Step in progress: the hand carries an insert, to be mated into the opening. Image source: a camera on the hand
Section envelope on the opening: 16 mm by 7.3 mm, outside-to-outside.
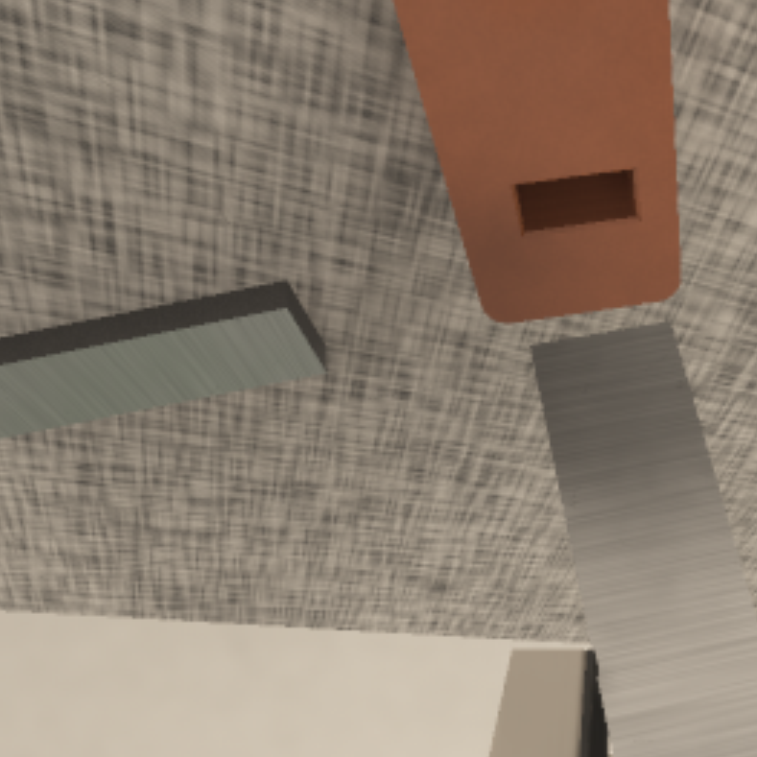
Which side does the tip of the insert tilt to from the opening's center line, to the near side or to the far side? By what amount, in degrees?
near side, 2°
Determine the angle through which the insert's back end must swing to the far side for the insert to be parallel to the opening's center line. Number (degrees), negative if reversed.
-2
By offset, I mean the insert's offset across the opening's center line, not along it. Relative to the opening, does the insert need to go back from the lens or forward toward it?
Back from the lens, 8 mm.
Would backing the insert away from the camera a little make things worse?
No
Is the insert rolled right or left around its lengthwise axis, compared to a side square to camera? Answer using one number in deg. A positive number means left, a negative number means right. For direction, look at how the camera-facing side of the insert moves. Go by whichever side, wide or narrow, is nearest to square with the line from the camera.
-4
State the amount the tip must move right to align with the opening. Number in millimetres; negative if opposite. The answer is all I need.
0
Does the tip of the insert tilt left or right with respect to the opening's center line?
left
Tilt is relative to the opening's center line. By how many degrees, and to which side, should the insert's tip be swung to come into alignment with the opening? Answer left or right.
2 degrees, right
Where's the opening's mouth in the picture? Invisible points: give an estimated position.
(578, 203)
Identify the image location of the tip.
(603, 356)
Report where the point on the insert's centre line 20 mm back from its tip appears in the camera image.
(639, 499)
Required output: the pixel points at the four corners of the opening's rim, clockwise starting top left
(514, 187), (633, 171), (637, 219), (525, 234)
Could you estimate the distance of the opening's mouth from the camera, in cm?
14.6 cm
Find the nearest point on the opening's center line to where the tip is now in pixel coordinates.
(617, 406)
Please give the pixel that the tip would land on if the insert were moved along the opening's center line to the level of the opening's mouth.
(564, 147)
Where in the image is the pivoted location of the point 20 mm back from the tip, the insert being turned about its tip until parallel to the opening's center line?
(630, 497)
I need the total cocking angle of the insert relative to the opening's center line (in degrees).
3°
